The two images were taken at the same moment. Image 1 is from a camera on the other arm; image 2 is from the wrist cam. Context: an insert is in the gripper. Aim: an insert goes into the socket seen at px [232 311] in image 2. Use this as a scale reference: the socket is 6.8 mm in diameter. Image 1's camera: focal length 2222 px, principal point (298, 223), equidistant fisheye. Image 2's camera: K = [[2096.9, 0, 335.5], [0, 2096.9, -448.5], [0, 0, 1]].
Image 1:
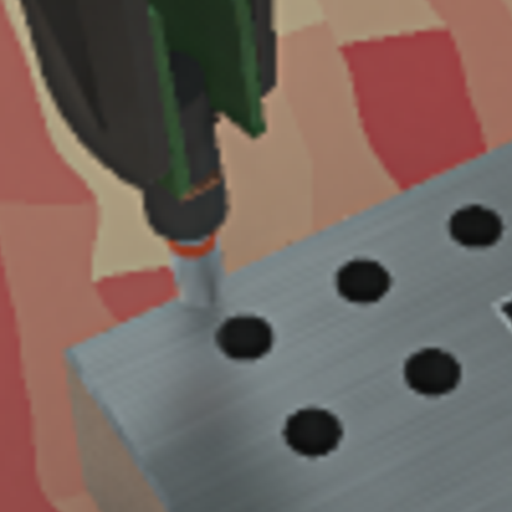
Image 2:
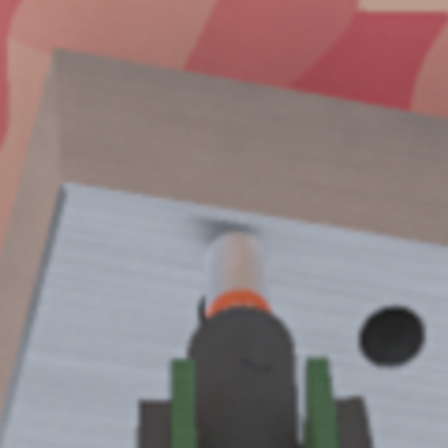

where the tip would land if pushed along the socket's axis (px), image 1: (203, 303)
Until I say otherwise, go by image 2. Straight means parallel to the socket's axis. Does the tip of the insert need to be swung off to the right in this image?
No.
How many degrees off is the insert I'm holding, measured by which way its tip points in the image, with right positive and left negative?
5°
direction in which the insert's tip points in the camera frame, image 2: [-0.07, -0.19, 0.98]
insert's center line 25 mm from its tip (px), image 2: (244, 416)
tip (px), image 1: (201, 287)
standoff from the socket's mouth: 3.1 mm
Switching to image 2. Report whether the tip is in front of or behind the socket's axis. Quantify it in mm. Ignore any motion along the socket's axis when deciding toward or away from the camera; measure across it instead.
in front, 7.1 mm
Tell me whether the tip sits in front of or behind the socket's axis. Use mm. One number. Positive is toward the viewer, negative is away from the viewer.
7.1
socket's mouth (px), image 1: (245, 337)
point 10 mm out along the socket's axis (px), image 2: (244, 371)
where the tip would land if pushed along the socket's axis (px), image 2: (232, 243)
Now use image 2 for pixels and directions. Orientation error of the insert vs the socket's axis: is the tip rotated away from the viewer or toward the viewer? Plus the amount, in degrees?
away, 1 degree
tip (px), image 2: (236, 259)
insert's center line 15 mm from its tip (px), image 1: (187, 212)
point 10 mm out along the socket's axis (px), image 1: (242, 286)
